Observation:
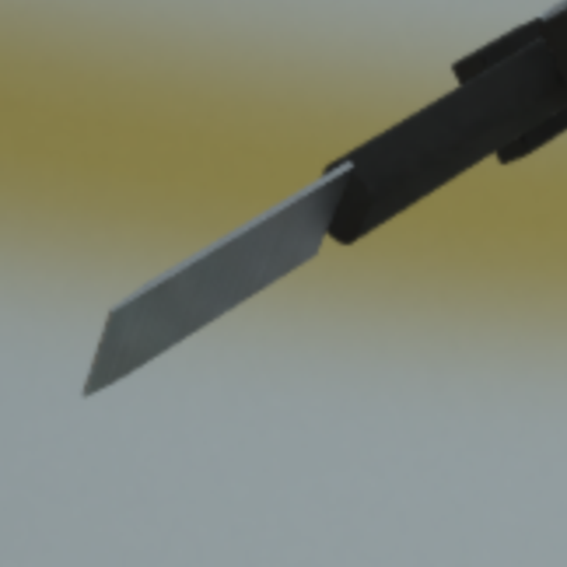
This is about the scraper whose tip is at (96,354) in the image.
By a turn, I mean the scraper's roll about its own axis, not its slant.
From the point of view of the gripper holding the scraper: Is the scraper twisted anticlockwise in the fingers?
No
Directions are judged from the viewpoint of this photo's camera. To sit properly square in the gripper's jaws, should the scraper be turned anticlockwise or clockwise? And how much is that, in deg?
31° clockwise
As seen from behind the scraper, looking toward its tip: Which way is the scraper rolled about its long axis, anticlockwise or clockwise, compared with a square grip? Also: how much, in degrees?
31° clockwise
